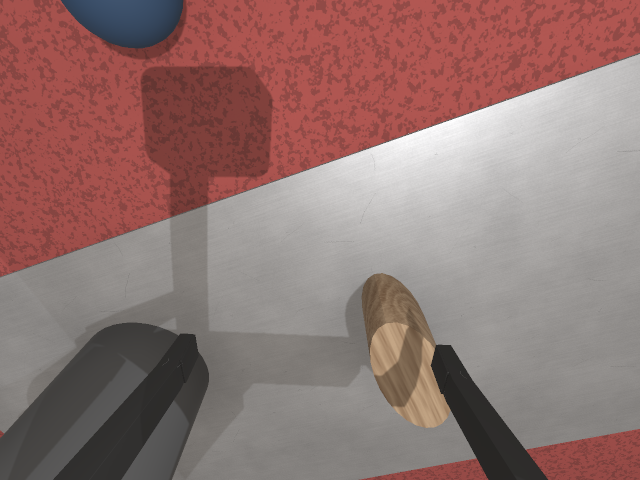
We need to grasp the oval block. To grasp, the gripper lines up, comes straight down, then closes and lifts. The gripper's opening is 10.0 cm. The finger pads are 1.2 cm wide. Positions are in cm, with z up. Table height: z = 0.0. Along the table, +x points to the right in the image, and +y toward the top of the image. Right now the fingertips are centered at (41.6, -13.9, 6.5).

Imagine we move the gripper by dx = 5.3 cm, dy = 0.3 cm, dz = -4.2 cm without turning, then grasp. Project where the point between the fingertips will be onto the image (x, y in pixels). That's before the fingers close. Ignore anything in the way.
(417, 288)

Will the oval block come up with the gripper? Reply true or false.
false
